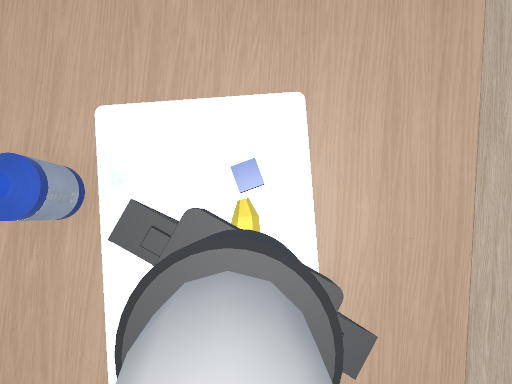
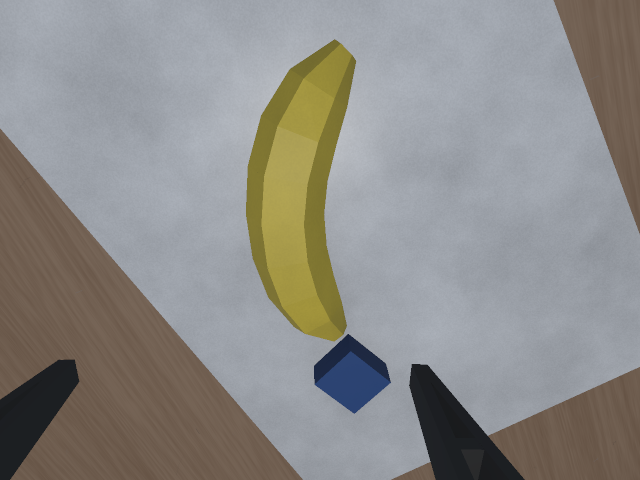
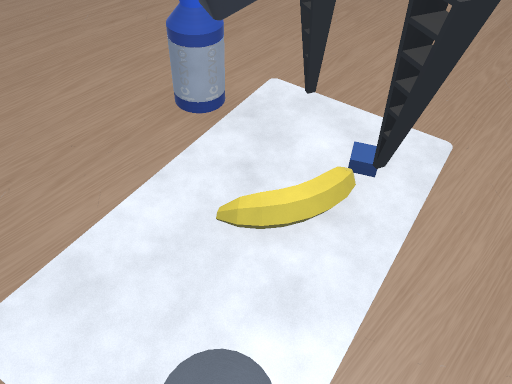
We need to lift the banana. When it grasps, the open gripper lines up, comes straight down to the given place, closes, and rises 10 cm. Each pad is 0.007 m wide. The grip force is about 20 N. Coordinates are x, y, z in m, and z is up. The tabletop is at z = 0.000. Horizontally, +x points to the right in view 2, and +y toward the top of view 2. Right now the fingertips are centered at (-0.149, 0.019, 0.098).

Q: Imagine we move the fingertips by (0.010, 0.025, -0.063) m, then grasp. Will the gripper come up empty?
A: Yes
